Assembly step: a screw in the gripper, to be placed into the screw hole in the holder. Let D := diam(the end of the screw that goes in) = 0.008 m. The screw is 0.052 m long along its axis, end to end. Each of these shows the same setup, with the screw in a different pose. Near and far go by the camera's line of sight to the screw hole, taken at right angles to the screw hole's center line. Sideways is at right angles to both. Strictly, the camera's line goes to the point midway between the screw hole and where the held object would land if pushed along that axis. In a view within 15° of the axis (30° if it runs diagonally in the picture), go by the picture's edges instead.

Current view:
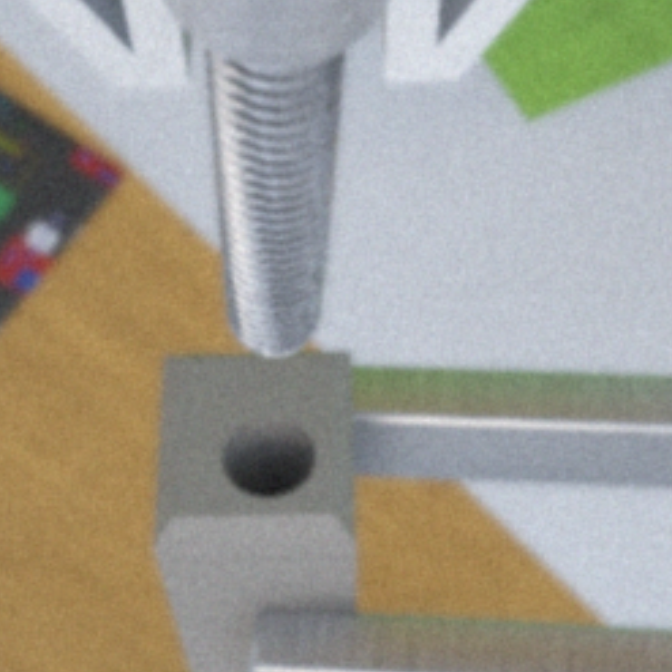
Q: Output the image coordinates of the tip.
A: [274, 313]

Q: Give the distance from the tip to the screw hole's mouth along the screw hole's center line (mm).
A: 27.4 mm

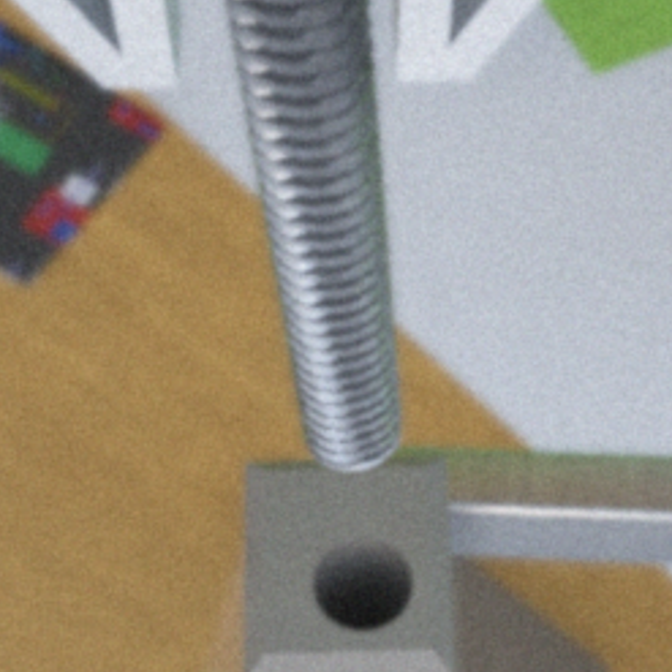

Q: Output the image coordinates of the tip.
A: [353, 433]

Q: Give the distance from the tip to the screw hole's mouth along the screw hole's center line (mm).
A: 25.7 mm

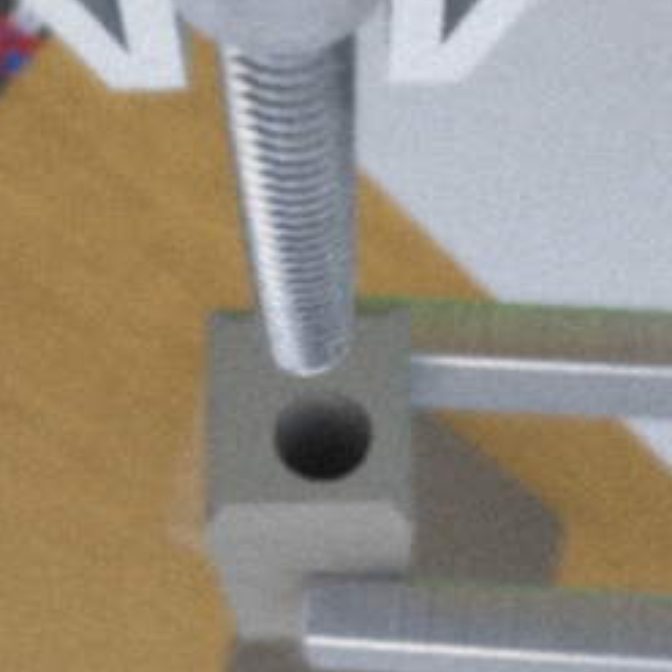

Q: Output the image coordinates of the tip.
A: [305, 332]

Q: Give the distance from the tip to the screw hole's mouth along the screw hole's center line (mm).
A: 20.8 mm

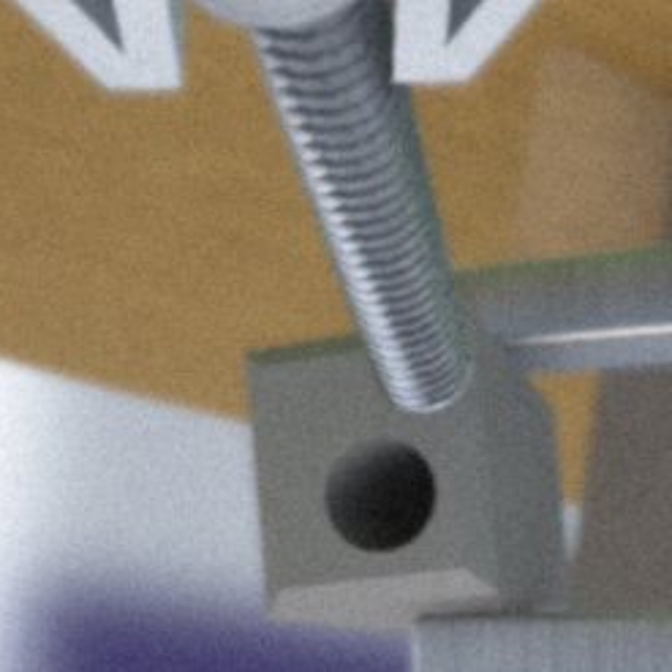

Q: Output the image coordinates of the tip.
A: [424, 371]

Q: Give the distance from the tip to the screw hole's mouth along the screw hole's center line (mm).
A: 2.7 mm

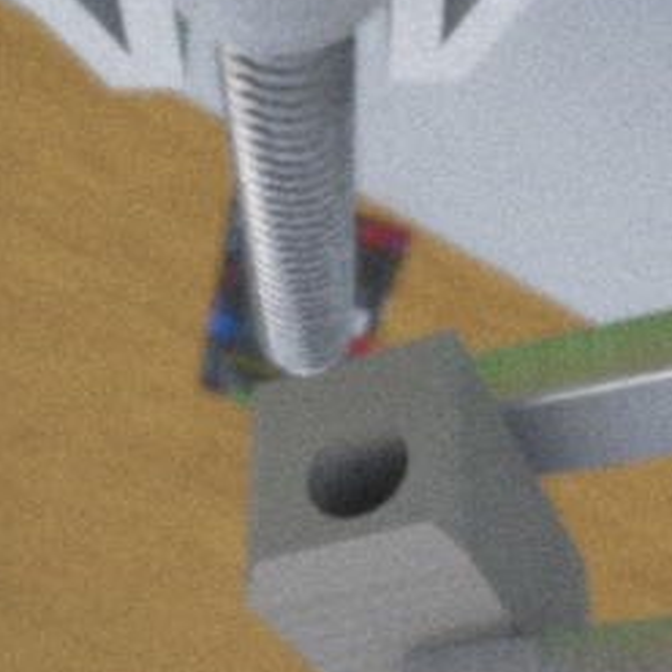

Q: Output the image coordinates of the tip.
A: [305, 332]

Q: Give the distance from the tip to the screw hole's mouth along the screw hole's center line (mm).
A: 11.0 mm

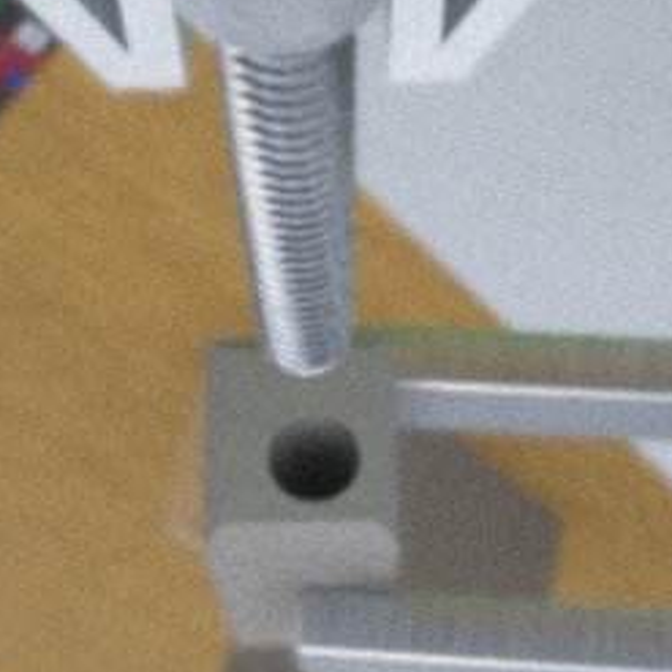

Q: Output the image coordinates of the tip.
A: [305, 332]

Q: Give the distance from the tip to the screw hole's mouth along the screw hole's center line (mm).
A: 29.4 mm

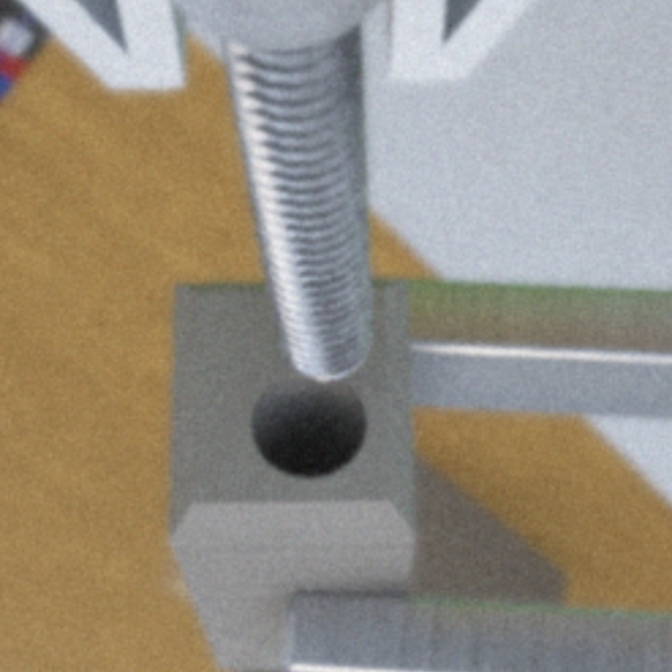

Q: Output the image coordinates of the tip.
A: [325, 338]

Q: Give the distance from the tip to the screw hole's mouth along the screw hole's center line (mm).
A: 2.7 mm

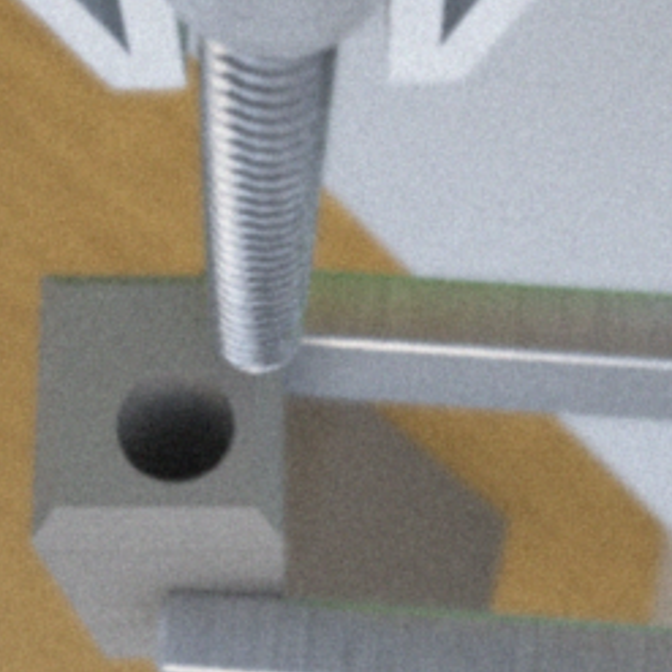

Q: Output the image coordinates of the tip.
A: [255, 329]

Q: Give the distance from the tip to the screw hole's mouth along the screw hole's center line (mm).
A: 0.3 mm
